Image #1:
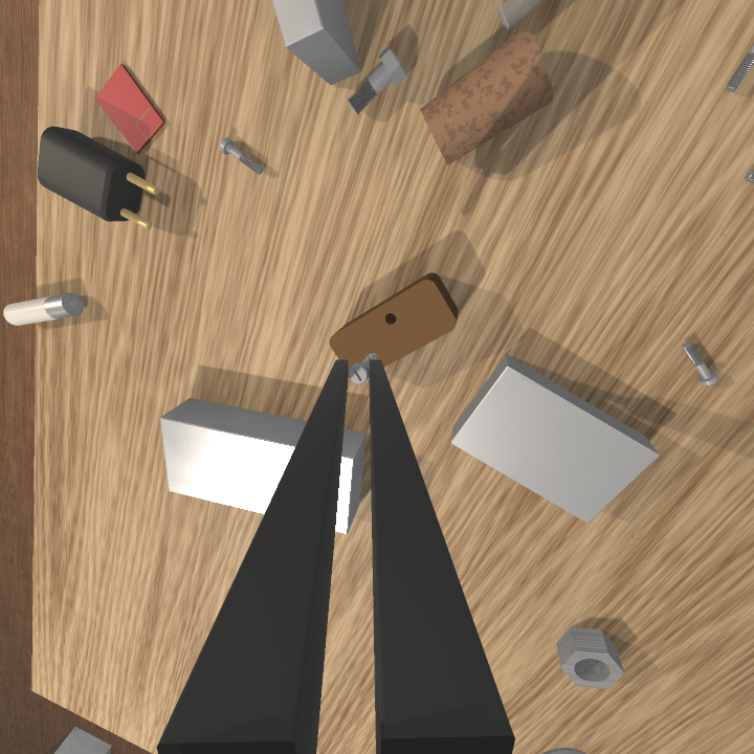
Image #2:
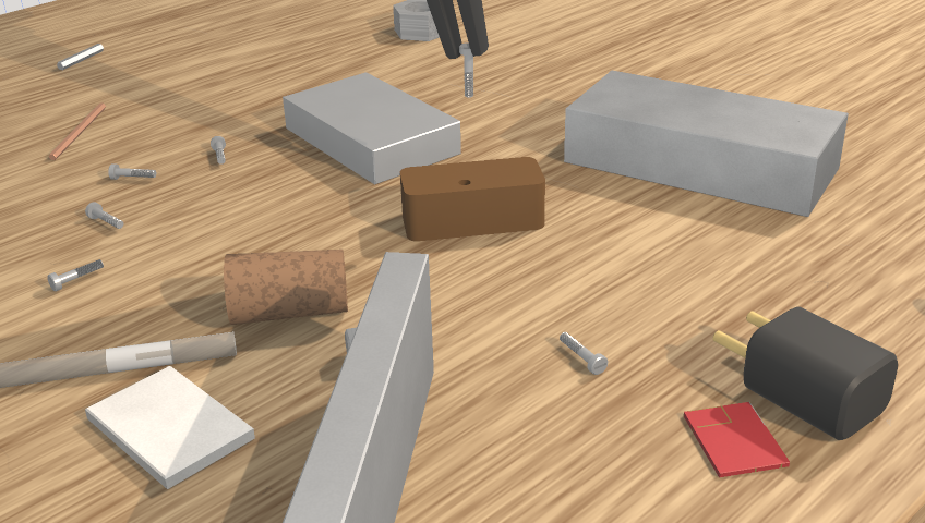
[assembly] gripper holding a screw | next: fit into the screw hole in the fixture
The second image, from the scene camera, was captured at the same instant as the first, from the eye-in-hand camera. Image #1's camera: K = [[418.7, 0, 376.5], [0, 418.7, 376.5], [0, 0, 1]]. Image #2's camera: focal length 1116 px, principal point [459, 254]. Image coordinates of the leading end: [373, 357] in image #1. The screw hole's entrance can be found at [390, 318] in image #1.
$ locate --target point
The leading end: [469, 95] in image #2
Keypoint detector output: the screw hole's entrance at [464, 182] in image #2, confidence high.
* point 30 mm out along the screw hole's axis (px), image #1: [377, 335]
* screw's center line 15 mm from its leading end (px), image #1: [363, 368]
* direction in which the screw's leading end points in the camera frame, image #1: [0.24, -0.33, 0.91]
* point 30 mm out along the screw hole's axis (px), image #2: [463, 119]
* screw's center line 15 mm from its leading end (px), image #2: [468, 62]
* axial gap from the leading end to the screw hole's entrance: 38 mm
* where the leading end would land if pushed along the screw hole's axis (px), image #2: [470, 175]
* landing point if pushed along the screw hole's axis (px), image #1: [390, 332]

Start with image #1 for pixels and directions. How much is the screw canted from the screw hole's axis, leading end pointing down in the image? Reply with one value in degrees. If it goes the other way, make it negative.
2

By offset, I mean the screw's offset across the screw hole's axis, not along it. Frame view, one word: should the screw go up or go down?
up

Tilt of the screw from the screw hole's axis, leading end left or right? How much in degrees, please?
1° right
